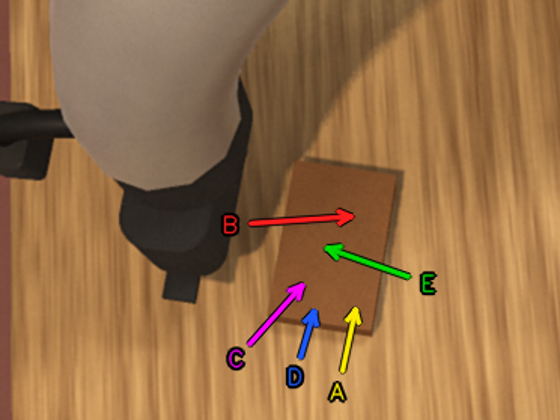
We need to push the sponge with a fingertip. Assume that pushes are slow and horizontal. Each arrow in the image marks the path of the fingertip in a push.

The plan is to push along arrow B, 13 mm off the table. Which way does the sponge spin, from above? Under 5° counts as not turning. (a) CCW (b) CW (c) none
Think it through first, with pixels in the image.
The push goes from (250, 223) to (350, 216).
In the image, it goes mostly right.
The center of mass is at (333, 249).
The push's line passes above the center of mass.
Pushing right, above the center of mass, turns it clockwise.
Answer: b
